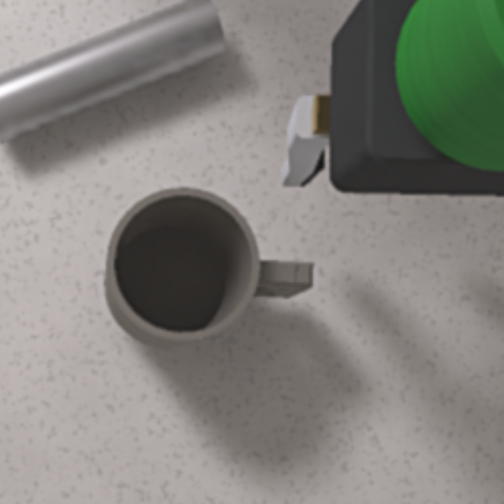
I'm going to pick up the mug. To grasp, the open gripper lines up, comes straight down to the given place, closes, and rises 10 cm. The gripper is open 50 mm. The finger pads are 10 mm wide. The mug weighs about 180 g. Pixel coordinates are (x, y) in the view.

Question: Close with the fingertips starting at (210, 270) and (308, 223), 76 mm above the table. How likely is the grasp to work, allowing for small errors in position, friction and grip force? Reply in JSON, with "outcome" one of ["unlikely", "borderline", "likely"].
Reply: {"outcome": "likely"}
